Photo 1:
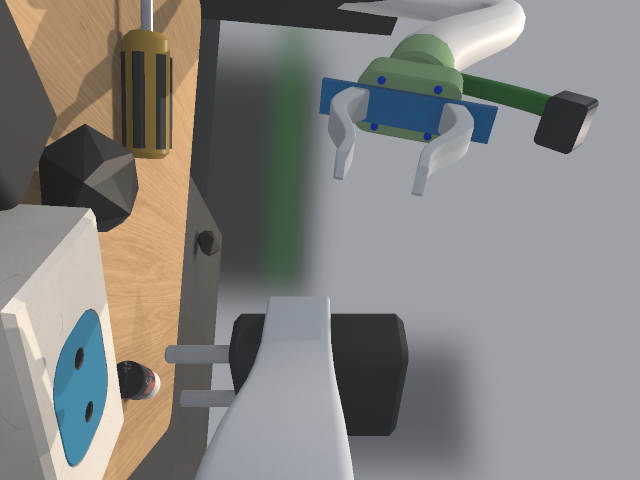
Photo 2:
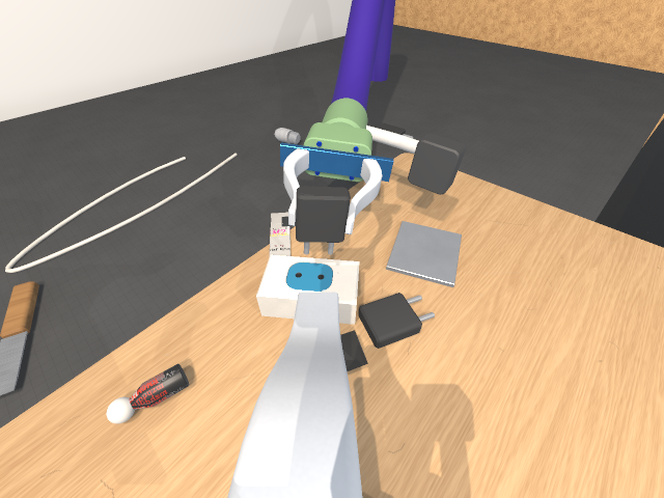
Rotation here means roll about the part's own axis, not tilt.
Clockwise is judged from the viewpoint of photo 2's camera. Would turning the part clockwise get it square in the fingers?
Yes
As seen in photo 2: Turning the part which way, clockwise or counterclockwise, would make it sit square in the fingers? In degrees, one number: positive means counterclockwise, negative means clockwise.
-12
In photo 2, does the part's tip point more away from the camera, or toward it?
Away
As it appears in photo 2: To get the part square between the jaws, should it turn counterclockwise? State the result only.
No
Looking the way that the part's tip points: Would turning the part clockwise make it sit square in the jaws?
Yes
